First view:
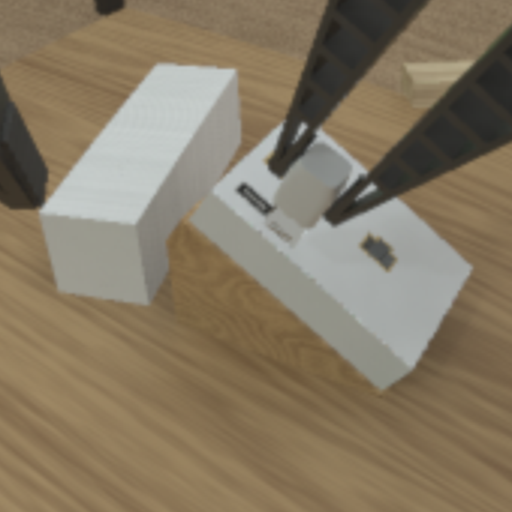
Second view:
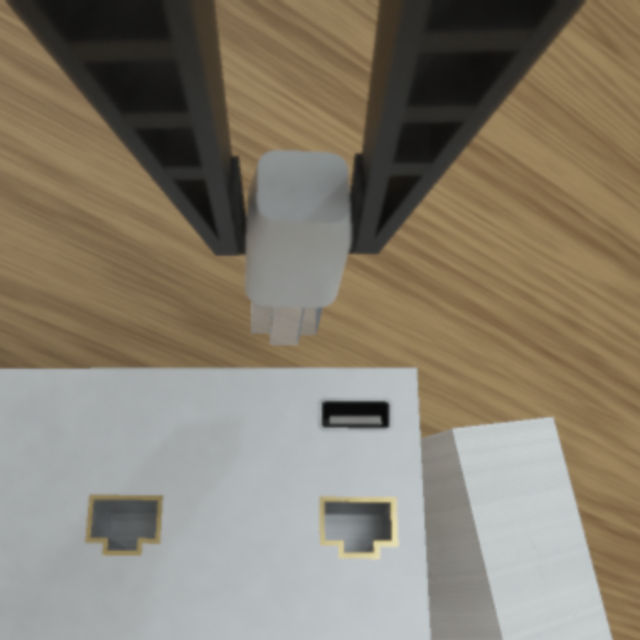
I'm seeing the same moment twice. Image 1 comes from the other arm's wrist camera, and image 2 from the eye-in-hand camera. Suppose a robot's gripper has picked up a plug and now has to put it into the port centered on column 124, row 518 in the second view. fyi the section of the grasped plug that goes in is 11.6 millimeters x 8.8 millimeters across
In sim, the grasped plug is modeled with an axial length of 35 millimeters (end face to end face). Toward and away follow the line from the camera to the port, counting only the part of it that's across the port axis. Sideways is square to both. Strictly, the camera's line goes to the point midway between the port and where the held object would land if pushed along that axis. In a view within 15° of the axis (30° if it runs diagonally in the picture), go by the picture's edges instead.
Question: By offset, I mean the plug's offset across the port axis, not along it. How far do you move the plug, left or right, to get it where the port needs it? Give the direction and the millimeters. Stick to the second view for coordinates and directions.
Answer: 40.7 mm left
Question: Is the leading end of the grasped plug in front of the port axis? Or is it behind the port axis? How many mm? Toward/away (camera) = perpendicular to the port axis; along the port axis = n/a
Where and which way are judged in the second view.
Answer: Behind, 18.9 mm
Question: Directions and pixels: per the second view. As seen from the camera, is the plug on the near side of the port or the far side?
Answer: far
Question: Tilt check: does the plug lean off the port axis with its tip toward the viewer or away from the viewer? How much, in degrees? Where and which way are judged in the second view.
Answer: Toward, 4 degrees
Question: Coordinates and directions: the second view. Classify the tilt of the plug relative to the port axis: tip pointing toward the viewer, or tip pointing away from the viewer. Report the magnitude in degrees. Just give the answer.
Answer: Toward, 4 degrees
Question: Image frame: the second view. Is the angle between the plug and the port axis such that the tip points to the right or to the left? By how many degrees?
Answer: Left, 8 degrees
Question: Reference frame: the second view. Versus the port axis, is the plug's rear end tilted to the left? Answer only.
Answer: No
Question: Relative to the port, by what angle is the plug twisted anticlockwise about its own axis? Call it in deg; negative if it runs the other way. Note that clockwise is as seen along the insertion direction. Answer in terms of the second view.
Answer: 0
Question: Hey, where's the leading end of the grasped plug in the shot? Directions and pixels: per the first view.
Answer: (283, 229)
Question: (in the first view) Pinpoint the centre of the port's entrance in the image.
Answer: (378, 252)
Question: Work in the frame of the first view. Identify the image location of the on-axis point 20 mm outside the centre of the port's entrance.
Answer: (412, 222)
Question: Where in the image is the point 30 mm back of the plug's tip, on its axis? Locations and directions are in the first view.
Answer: (319, 174)
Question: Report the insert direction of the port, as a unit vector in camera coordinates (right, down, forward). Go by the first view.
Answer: [-0.44, 0.39, 0.81]
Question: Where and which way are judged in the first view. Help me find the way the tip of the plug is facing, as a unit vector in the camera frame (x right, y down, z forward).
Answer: [-0.30, 0.37, 0.88]
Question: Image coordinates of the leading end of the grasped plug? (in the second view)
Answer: (283, 318)
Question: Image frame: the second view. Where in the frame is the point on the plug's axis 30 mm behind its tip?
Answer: (299, 209)
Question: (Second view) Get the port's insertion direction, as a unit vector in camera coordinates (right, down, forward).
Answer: [0.06, 0.30, 0.95]
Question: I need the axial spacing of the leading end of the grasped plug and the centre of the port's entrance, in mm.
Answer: 12.7 mm
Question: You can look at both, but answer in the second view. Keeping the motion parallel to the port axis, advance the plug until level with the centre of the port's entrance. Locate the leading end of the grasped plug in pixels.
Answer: (284, 345)
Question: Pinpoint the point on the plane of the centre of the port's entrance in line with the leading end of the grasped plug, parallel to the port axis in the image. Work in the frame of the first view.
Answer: (264, 250)
